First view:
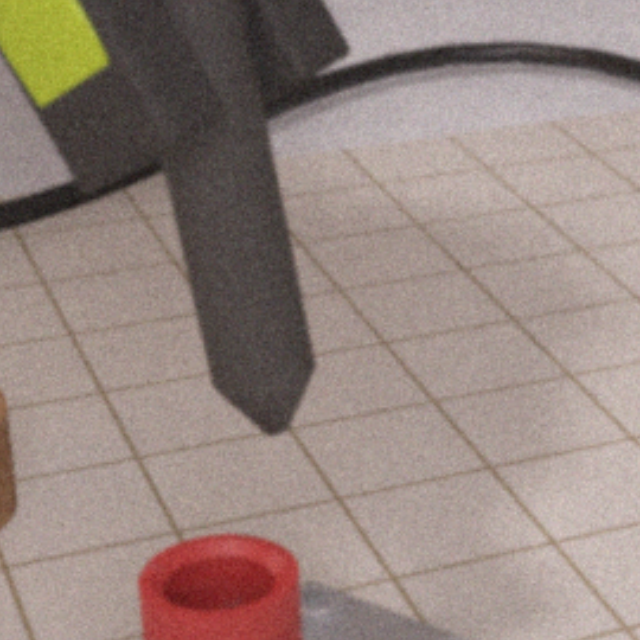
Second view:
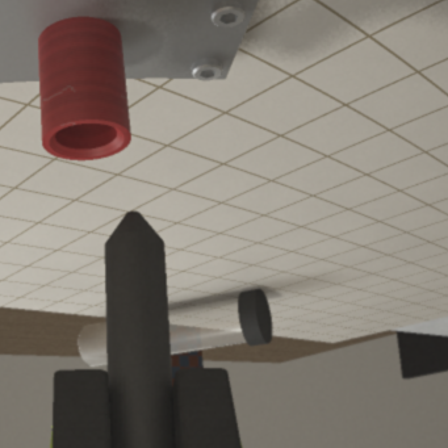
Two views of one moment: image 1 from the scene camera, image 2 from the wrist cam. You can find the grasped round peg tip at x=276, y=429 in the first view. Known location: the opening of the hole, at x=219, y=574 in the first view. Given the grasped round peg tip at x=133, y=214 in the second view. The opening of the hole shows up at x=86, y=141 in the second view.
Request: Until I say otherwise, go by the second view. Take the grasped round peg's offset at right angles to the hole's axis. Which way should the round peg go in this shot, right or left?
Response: It should go left.

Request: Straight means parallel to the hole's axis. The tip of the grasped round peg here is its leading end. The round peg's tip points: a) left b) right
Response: b

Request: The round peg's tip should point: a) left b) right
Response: a

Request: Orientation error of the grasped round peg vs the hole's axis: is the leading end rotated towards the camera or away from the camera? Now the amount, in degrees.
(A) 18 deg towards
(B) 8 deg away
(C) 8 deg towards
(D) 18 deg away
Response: B

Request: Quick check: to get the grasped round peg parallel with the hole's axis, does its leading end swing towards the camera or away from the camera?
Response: towards

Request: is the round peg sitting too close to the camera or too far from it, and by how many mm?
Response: too far from the camera, 2.9 mm

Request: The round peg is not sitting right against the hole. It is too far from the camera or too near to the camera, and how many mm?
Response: Too far from the camera, by 2.9 mm.
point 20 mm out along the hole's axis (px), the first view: x=207, y=400
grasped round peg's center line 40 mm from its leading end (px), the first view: x=195, y=53
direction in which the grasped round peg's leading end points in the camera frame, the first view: [0.13, 0.92, 0.38]
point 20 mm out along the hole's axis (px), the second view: x=93, y=243
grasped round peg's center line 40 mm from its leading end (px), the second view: x=141, y=435
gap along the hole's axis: 14.0 mm
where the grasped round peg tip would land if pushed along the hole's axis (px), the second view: x=126, y=145
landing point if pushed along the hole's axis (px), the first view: x=282, y=548
